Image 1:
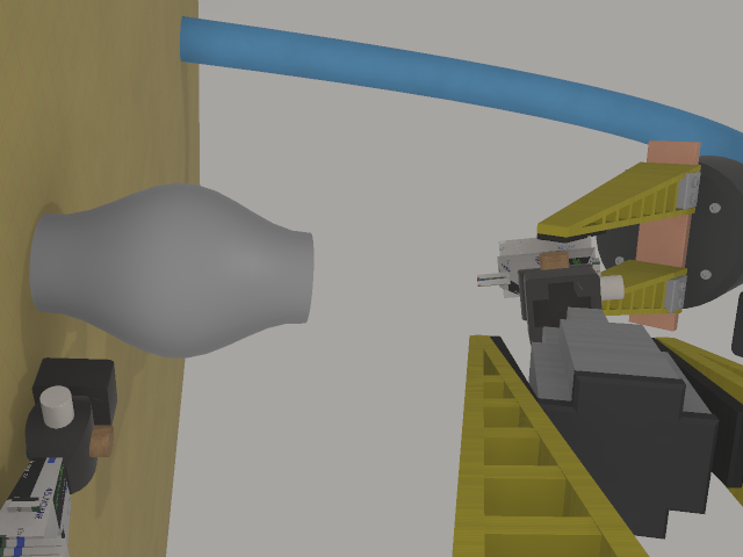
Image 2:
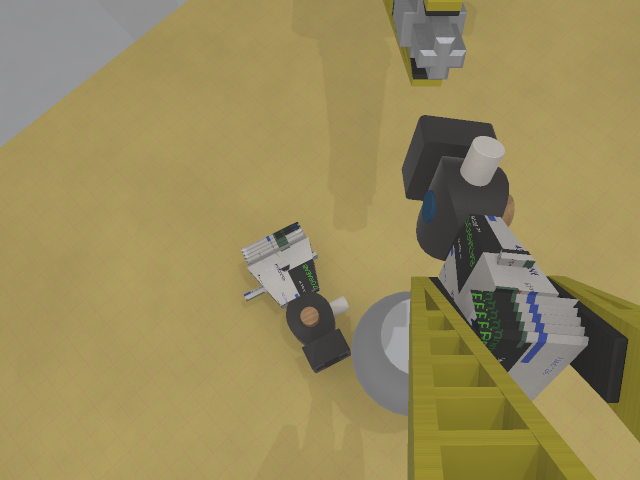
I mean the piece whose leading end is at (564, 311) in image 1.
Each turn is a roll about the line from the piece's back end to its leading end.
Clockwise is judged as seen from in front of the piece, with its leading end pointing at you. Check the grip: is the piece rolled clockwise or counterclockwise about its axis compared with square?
Counterclockwise

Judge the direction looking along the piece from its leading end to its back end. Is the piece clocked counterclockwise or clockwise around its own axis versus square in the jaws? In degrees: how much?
8° counterclockwise

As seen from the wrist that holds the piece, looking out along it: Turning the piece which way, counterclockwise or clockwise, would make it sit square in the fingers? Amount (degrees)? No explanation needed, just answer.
8° counterclockwise

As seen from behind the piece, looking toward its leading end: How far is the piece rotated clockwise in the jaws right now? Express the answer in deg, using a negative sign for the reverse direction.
8
